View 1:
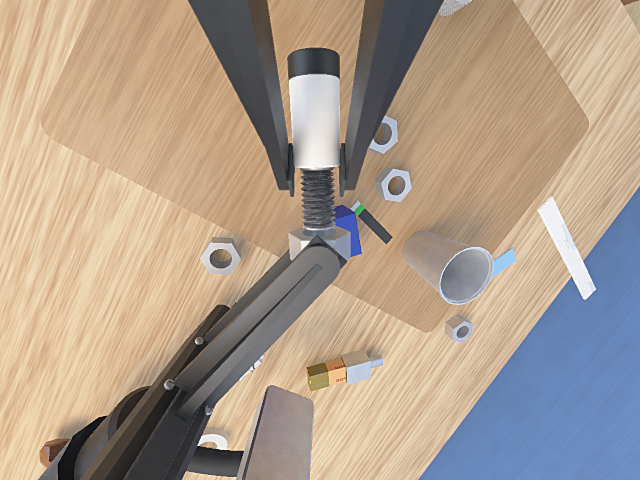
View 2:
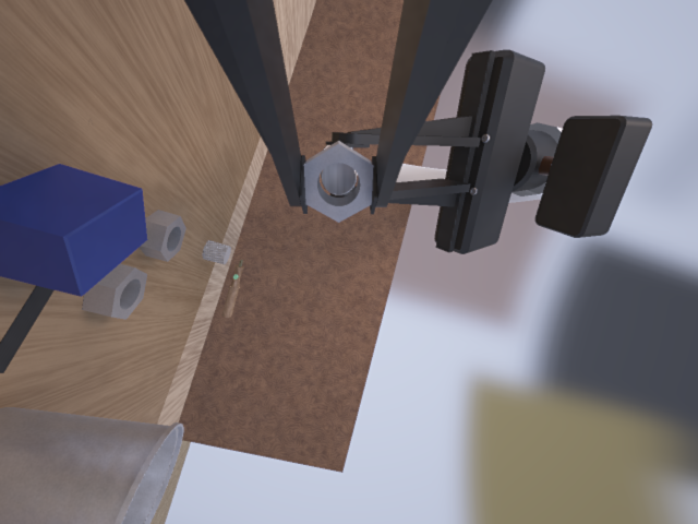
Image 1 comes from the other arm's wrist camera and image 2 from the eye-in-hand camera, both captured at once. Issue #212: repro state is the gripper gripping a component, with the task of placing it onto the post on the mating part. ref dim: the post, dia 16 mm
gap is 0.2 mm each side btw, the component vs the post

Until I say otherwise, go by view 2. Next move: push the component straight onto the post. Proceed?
Yes. It's lined up and straight, so slide it straight on.
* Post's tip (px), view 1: (319, 226)
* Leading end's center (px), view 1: (319, 231)
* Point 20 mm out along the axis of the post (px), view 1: (320, 265)
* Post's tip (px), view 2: (338, 177)
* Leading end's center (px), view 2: (338, 178)
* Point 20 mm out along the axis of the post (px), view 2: (338, 187)
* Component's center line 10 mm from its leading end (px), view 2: (338, 183)
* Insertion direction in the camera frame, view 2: [-0.03, -0.44, 0.90]
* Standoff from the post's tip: 2.6 mm
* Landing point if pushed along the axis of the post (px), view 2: (338, 177)
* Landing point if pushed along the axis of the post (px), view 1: (318, 226)
